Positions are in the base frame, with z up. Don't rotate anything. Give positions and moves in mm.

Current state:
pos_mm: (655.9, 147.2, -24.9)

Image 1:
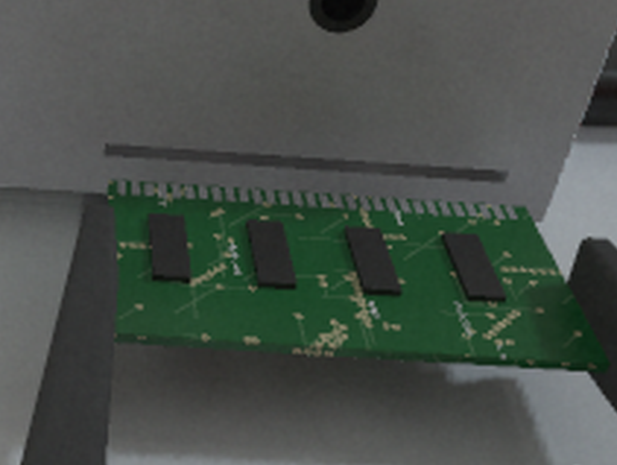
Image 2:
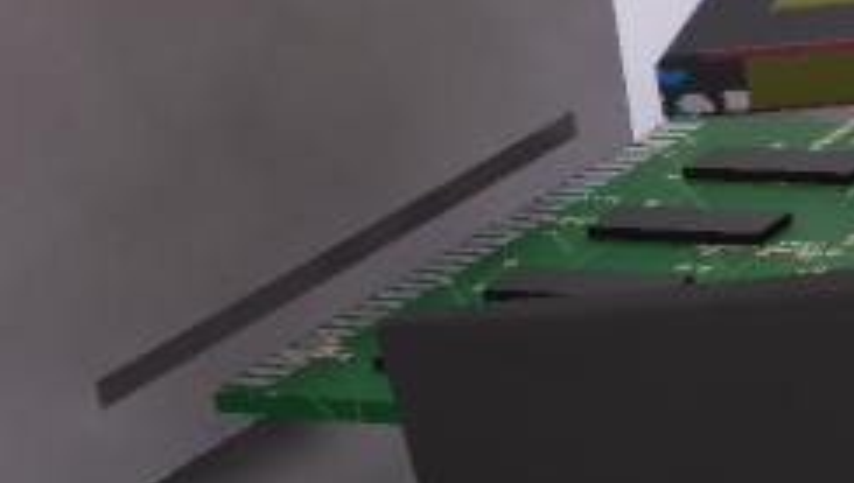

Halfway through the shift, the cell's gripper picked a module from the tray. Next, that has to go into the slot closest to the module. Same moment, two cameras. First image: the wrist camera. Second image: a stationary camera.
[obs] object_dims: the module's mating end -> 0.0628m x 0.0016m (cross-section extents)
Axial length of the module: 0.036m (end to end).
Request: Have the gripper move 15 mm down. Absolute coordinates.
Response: (655.9, 147.2, -39.9)
